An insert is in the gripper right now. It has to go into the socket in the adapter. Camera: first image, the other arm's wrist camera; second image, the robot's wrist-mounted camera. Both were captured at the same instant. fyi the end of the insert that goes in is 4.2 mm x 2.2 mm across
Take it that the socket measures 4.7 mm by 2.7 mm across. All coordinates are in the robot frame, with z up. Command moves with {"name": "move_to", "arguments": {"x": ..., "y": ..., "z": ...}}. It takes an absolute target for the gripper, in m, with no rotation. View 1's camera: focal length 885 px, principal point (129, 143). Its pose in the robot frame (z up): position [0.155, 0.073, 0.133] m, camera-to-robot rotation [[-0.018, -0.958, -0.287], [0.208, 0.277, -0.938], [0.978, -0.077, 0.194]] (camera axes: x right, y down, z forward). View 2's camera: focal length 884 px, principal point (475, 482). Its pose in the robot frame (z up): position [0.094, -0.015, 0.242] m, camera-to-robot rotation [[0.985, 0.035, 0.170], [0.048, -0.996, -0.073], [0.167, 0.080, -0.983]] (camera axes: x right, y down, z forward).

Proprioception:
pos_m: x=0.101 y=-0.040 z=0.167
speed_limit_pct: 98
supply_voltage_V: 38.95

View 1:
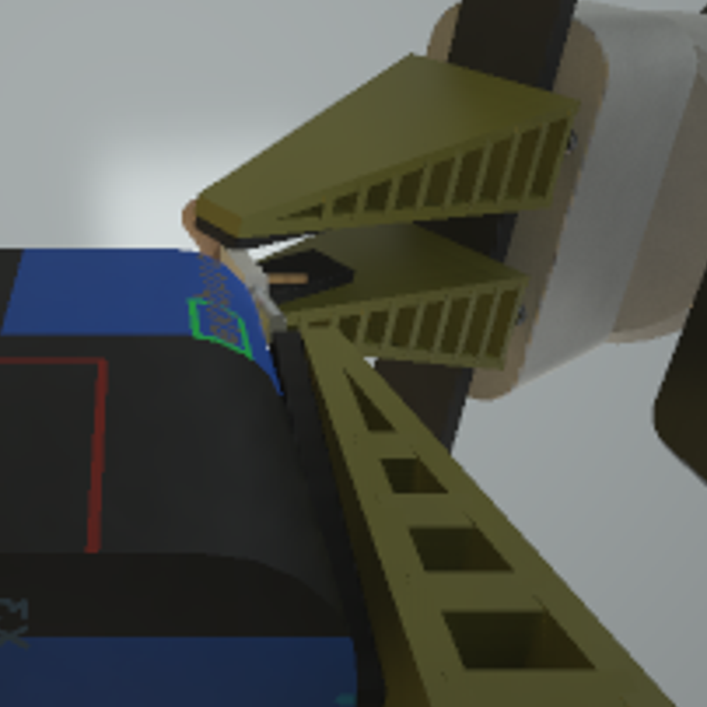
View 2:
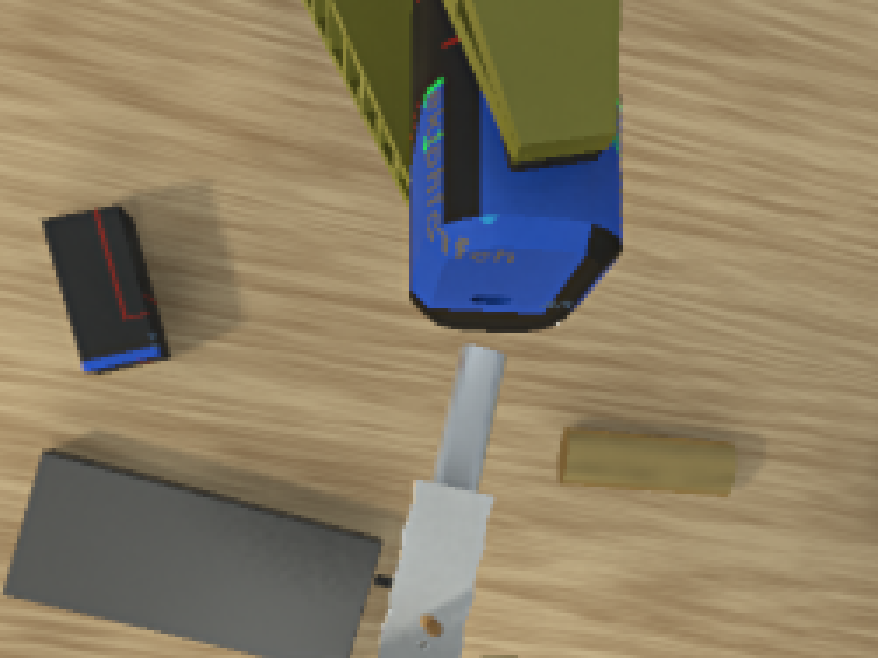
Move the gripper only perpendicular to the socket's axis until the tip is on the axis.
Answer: {"name": "move_to", "arguments": {"x": 0.106, "y": -0.044, "z": 0.146}}
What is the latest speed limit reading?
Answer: 98%
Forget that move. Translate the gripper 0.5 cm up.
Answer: {"name": "move_to", "arguments": {"x": 0.101, "y": -0.040, "z": 0.172}}
